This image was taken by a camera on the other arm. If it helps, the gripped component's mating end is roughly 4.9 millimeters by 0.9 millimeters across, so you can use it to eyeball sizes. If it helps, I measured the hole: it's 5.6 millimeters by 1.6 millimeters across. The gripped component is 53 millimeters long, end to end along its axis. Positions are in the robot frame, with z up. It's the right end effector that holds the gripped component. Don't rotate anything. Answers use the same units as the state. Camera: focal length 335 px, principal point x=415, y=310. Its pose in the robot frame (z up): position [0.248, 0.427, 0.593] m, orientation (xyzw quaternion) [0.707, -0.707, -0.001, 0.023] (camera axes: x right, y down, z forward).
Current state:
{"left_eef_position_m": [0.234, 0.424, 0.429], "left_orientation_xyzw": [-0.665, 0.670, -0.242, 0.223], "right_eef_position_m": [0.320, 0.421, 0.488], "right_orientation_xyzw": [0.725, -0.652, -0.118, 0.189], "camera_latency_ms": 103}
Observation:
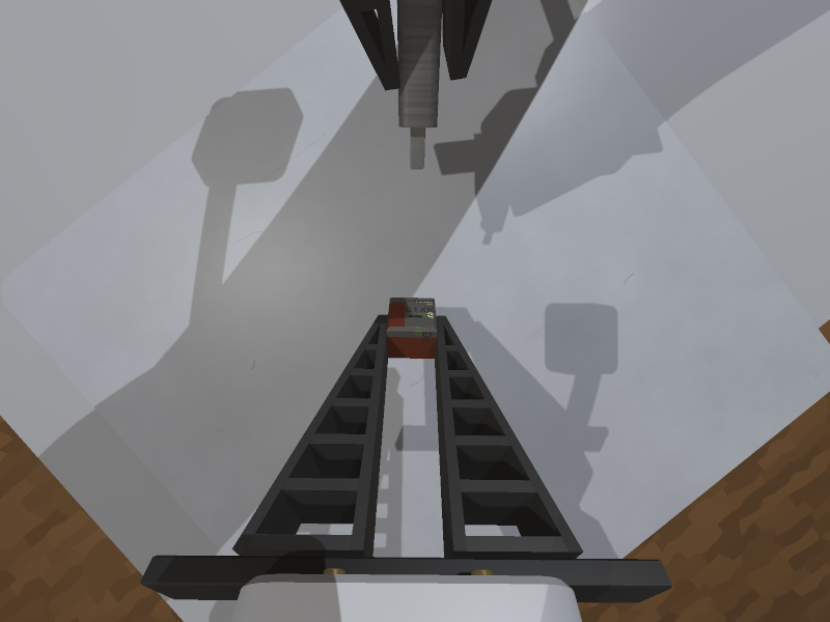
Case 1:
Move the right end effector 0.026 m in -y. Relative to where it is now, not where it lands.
[0.000, -0.026, 0.000]
